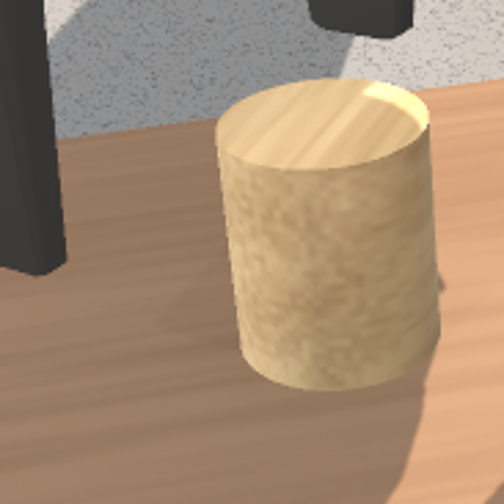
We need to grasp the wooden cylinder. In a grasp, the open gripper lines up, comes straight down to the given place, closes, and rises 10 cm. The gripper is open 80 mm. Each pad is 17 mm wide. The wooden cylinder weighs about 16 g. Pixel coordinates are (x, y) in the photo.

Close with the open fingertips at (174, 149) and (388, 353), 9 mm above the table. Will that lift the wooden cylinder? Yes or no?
Yes
